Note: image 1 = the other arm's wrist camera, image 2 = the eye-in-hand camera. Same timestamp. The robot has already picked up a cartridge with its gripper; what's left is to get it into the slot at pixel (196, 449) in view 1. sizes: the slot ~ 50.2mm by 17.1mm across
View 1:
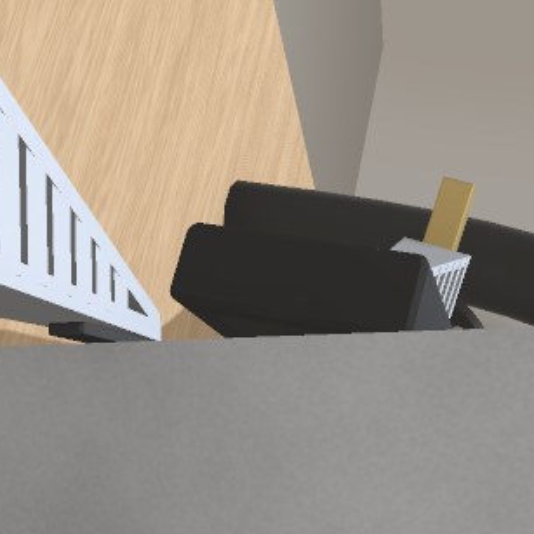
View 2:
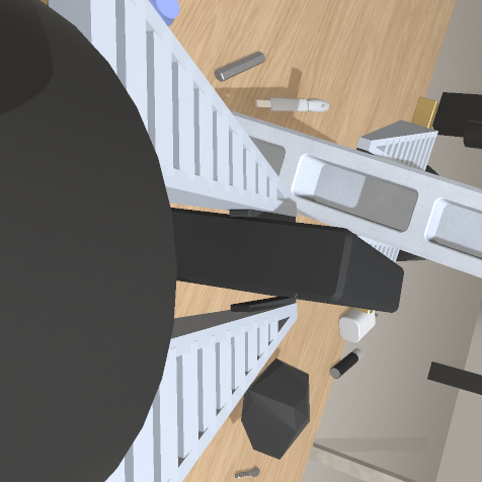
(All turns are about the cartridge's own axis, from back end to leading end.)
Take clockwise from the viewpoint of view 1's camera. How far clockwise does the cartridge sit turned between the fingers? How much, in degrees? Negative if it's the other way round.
-7
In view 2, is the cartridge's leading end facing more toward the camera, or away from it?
Away
